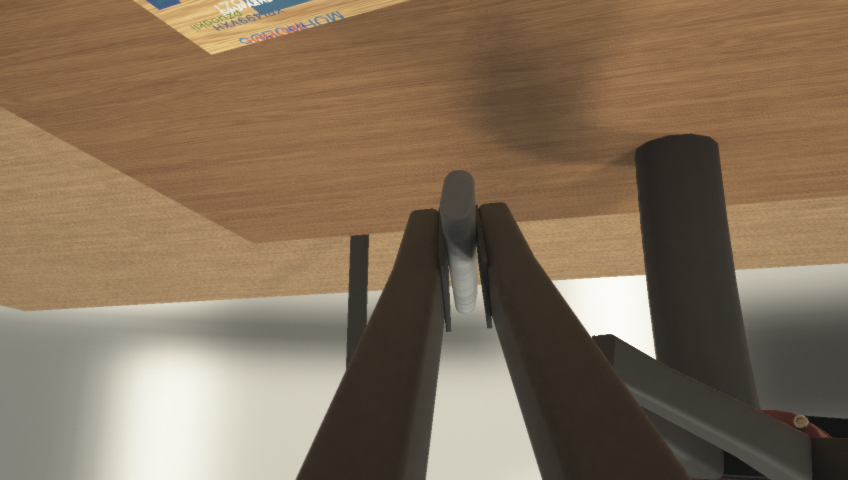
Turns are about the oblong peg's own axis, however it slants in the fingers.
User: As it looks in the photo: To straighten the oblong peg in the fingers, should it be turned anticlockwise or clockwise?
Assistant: Anticlockwise

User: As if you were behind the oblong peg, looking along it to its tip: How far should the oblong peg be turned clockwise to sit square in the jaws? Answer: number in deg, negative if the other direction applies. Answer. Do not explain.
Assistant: -14

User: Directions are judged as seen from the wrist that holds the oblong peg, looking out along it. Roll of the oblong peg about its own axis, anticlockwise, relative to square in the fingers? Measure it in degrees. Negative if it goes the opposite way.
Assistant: -14

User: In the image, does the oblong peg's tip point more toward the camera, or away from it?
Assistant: Away

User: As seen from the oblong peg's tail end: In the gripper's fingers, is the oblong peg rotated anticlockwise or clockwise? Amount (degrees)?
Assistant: 14° clockwise
